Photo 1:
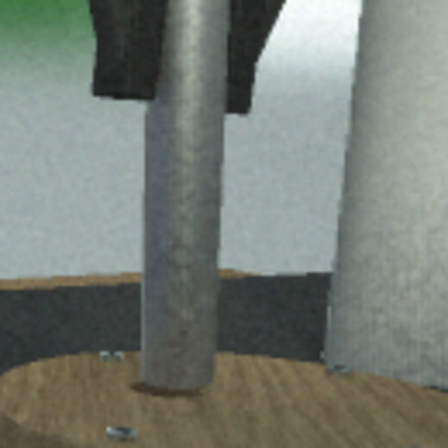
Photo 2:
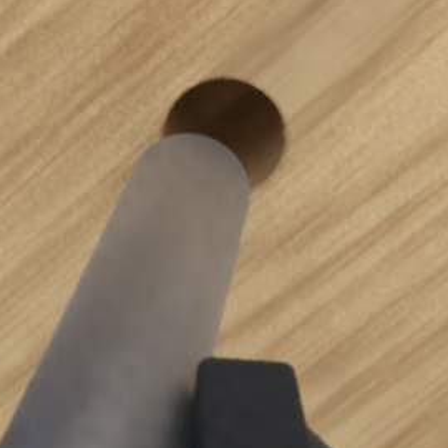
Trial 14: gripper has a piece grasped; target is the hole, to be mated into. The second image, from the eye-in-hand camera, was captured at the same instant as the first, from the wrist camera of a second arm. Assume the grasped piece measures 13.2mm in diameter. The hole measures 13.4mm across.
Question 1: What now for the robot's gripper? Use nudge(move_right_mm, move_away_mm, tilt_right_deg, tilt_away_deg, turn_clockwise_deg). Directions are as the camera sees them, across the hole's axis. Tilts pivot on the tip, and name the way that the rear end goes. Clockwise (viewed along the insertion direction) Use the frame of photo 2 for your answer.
nudge(3.3, -5.2, 5, 0, 0)

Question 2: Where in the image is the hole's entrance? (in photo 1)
(166, 388)

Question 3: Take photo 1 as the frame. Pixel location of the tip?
(176, 383)

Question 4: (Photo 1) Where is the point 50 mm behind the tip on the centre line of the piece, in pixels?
(185, 99)

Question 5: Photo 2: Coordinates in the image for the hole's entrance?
(224, 138)

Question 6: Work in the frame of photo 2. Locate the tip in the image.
(190, 188)

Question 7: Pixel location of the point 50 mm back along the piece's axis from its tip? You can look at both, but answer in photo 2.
(107, 421)

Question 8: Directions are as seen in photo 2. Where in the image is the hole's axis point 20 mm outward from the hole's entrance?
(221, 205)

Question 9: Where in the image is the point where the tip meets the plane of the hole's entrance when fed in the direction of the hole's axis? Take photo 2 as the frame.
(191, 180)

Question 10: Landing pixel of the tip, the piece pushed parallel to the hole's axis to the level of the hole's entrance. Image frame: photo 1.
(175, 396)
